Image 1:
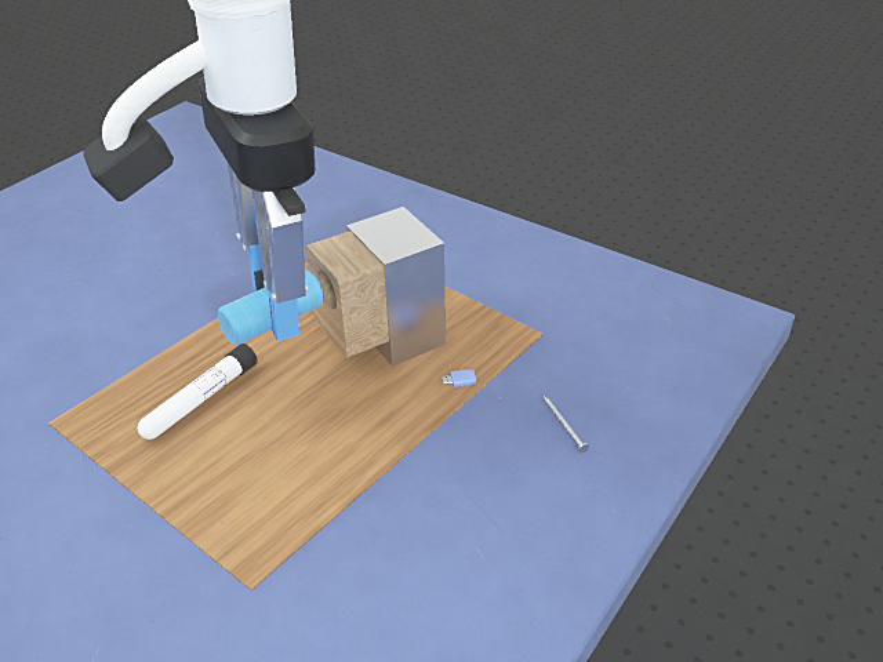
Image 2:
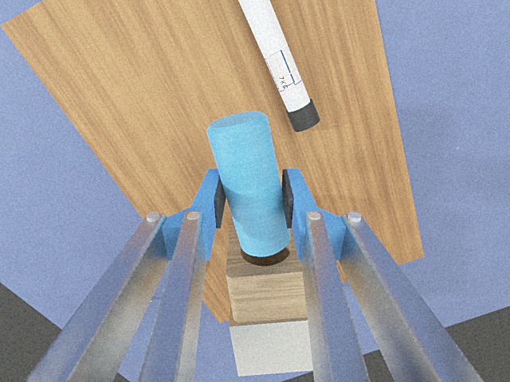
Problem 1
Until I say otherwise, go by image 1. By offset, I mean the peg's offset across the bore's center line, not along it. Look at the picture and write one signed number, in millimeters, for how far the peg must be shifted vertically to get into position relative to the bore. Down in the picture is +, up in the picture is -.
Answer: +4.9 mm

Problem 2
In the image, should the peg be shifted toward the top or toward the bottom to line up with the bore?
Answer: Toward the bottom

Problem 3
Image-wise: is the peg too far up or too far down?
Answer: Too far up

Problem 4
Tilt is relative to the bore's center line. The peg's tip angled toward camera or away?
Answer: away

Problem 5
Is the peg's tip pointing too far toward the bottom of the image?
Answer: No

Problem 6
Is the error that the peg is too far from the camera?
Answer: No
